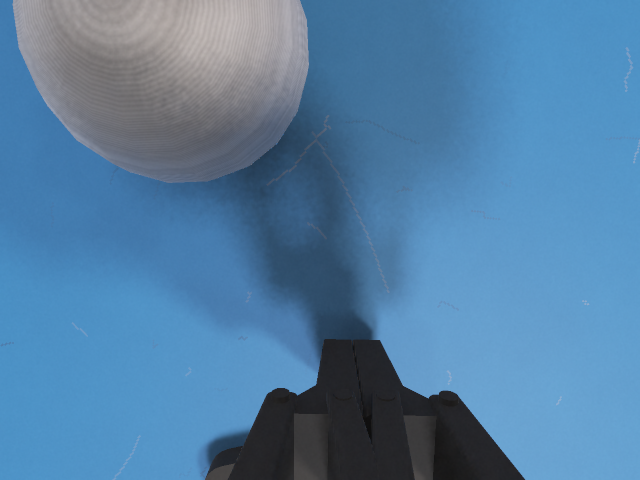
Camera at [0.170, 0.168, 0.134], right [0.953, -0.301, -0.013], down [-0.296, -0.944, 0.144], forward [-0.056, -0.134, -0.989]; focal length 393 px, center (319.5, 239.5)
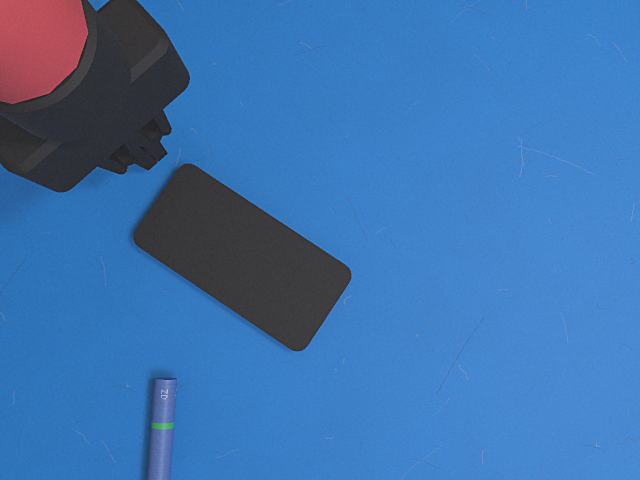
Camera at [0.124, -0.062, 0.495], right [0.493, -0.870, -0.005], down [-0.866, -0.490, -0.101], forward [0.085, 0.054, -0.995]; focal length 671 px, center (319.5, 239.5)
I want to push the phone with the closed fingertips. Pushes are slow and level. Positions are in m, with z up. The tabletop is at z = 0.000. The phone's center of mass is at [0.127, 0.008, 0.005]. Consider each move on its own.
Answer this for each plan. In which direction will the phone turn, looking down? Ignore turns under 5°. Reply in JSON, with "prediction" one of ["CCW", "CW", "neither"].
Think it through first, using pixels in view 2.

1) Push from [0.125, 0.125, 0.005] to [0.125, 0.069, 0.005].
Center of mass: [242, 256]
Path: [104, 182] to [168, 218]
Looking along the push, its line passes 0.002 m right of the center of mass.
That leaves almost no lever to turn it.
Answer: {"prediction": "neither"}

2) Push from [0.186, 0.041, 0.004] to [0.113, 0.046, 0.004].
Center of mass: [242, 256]
Path: [243, 167] to [188, 248]
Looking along the push, its line passes 0.037 m right of the center of mass.
Pushing on the right turns it counterclockwise.
Answer: {"prediction": "CCW"}

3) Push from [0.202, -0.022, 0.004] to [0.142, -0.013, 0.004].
Center of mass: [242, 256]
Path: [328, 189] to [276, 253]
Looking along the push, its line passes 0.018 m left of the center of mass.
Pushing on the left turns it clockwise.
Answer: {"prediction": "CW"}

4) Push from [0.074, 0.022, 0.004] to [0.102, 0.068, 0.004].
Center of mass: [242, 256]
Path: [189, 310] to [154, 245]
Looking along the push, its line passes 0.053 m left of the center of mass.
Pushing on the left turns it clockwise.
Answer: {"prediction": "CW"}

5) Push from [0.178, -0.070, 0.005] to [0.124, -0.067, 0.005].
Center of mass: [242, 256]
Path: [369, 249] to [328, 310]
Looking along the push, its line passes 0.074 m left of the center of mass.
Pushing on the left turns it clockwise.
Answer: {"prediction": "CW"}

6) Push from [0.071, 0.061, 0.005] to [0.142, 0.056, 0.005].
Center of mass: [242, 256]
Path: [141, 287] to [196, 207]
Looking along the push, its line passes 0.049 m left of the center of mass.
Pushing on the left turns it clockwise.
Answer: {"prediction": "CW"}

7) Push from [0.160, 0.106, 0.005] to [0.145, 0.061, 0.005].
Center of mass: [242, 256]
Path: [150, 153] to [192, 200]
The line of the push goes through the center of mass.
That leaves almost no lever to turn it.
Answer: {"prediction": "neither"}
